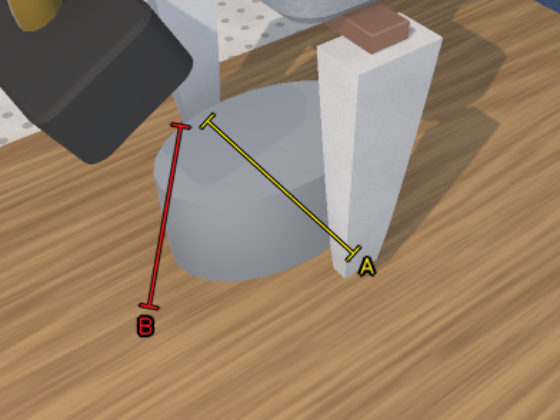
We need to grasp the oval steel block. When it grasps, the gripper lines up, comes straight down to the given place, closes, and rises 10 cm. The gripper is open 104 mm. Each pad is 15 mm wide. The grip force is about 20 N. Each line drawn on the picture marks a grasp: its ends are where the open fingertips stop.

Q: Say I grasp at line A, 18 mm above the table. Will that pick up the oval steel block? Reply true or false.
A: true
